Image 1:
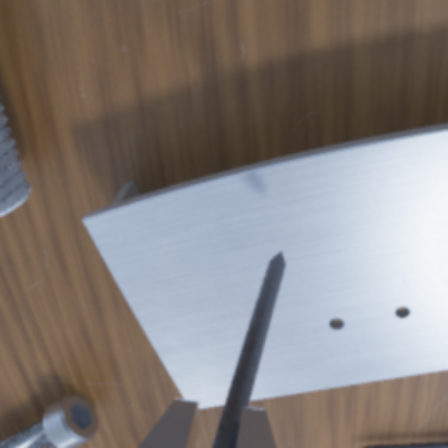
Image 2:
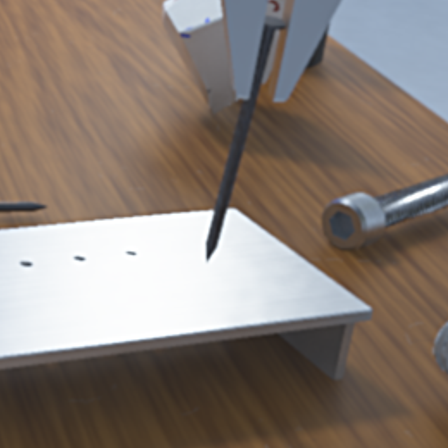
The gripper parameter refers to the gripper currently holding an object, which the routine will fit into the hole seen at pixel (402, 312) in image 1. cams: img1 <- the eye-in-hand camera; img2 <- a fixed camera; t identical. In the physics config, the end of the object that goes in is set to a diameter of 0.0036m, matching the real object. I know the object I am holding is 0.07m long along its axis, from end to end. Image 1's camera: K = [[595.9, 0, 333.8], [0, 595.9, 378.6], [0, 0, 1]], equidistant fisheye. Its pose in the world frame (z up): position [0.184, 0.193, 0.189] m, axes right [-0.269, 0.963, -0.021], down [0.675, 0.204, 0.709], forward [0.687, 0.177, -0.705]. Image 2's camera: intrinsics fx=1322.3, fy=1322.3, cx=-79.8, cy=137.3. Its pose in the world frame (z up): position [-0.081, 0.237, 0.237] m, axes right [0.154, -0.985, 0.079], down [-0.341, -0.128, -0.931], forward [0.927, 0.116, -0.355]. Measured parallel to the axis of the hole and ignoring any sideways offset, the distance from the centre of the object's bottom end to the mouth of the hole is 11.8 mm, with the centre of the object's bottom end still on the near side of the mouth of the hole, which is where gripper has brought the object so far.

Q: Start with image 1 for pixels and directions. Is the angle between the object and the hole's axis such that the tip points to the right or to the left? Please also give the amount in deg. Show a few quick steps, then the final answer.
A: Tip at [281, 251]
50 mm back along its center line: [232, 422]
If it were straight, that would be at [252, 439]
The difference has a component of 17.2 px to the left
At about 6.72 px/mm, that's 17.2 / 6.72 = 2.6 mm
Its tail end leans asin(2.6 / 50) = 3° that way, so its tip points to the right
Answer: Right, 3 deg
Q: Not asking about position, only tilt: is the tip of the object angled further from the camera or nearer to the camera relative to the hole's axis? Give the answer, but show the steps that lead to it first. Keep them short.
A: Tip at [281, 251]
50 mm back along its center line: [232, 422]
If it were straight, that would be at [252, 439]
The difference has a component of 15.8 px nearer to the camera
At about 4.47 px/mm, that's 15.8 / 4.47 = 3.5 mm
Its tail end leans asin(3.5 / 50) = 4° that way, so its tip points further from the camera
Answer: Further
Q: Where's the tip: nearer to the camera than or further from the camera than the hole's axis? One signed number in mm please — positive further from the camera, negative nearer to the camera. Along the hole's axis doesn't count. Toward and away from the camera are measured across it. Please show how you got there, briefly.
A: Image 1: tip at [281, 251], hole at [402, 312]
Image 2: tip at [206, 263], hole at [79, 258]
Let g be the gap along the axis, d the offset away from image 1's camera, and s the offset to the right in image 1
s ≈ -27.9 mm
In image 1 it looks -15.4 mm out along the axis: 0.63 g + 0.77 d + 0.11 s = -15.4
In image 2 it looks 3.7 mm out along the axis: 0.9 g + 0.41 d - 0.12 s = 3.7
Solving: g = 12.3 mm, d = -26.0 mm
Answer: -26.0
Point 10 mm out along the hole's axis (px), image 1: [405, 338]
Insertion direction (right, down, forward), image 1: [0.02, -0.71, 0.70]
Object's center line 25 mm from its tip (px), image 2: [228, 181]
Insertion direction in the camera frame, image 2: [-0.08, 0.93, 0.36]
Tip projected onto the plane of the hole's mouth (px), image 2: [200, 301]
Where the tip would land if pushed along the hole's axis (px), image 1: [286, 223]
